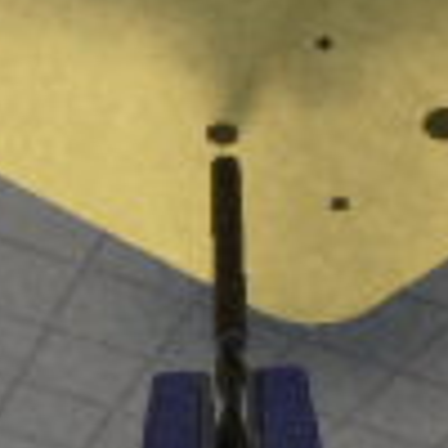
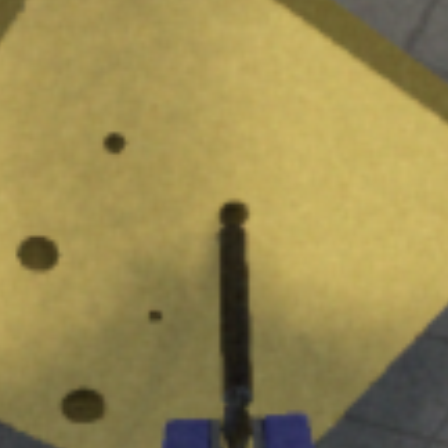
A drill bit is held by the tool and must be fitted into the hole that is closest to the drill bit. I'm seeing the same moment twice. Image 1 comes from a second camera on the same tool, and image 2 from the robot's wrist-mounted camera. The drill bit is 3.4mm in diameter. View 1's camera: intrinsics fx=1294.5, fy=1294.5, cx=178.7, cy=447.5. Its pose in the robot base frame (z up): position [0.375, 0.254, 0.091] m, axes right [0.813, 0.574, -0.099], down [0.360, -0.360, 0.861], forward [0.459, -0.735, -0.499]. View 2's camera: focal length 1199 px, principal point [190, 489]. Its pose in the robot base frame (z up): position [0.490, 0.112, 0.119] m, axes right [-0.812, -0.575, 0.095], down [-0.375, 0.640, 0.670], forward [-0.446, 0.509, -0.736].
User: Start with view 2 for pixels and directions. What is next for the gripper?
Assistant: Tilt the drill bit's back end 7° right and 7° to the near side, pivoting on its leading end. Shift the drill bit 1 mm right. Then slide it straight in.
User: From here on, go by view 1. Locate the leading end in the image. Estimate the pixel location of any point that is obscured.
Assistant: [225, 164]
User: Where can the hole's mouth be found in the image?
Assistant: [222, 135]
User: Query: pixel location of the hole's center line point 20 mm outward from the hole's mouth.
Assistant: [206, 276]
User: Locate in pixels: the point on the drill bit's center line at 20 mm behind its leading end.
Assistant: [229, 291]
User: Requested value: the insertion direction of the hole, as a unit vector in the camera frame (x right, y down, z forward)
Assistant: [0.10, -0.86, 0.50]
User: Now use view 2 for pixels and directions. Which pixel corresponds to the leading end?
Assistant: [232, 232]
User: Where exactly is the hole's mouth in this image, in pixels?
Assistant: [233, 214]
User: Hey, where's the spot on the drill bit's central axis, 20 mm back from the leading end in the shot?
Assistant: [236, 350]
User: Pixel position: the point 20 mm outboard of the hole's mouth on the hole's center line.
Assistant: [255, 305]
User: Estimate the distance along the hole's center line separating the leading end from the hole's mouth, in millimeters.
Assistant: 4
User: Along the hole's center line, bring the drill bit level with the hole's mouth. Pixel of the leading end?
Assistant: [228, 214]
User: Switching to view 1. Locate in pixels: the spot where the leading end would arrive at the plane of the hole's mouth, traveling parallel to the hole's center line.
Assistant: [228, 135]
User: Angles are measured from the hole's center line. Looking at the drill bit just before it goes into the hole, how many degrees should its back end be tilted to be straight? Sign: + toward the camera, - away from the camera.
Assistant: -9°
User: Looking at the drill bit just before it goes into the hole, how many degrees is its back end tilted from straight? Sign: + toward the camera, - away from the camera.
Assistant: +9°
